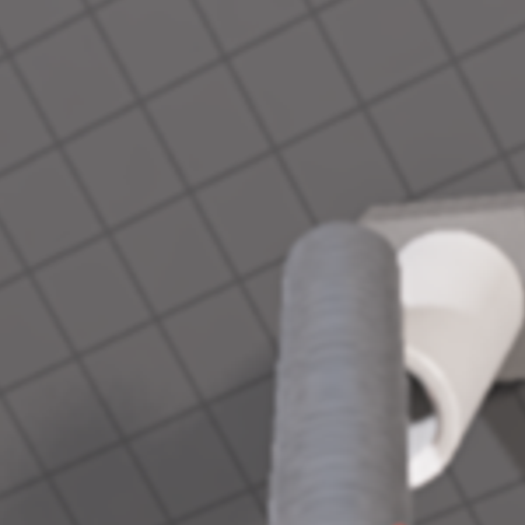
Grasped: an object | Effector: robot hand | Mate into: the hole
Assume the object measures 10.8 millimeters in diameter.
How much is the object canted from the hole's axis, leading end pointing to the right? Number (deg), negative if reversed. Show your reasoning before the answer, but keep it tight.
Leading end at (343, 274)
30 mm back along its center line: (341, 447)
If it were straight, that would be at (246, 391)
The difference has a component of 91.1 px to the right
At about 12.19 px/mm, that's 91.1 / 12.19 = 7.5 mm
Its rear end leans asin(7.5 / 30) = 14° that way, so its leading end points to the left
Answer: -14
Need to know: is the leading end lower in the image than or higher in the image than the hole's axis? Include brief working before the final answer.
Leading end at (343, 274), hole at (377, 417)
Gap along the axis ≈ 1.7 mm
Pushed straight in, it lands at (348, 269)
Its miss has a component of 145.4 px toward the top of the picture
Scale that way ≈ 10.02 px/mm
Offset = 145.4 / 10.02 = 14.5 mm
Answer: Higher
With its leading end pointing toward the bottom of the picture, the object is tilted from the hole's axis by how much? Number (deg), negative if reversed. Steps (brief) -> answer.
Leading end at (343, 274)
30 mm back along its center line: (341, 447)
If it were straight, that would be at (246, 391)
The difference has a component of 52.8 px toward the bottom of the picture
At about 11.7 px/mm, that's 52.8 / 11.7 = 4.5 mm
Its rear end leans asin(4.5 / 30) = 9° that way, so its leading end points toward the top of the picture
Answer: -9
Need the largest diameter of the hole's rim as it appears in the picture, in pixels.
117
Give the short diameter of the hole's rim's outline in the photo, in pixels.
104
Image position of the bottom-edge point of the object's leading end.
(343, 326)
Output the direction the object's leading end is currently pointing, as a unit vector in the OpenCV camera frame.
[0.00, -0.44, 0.90]
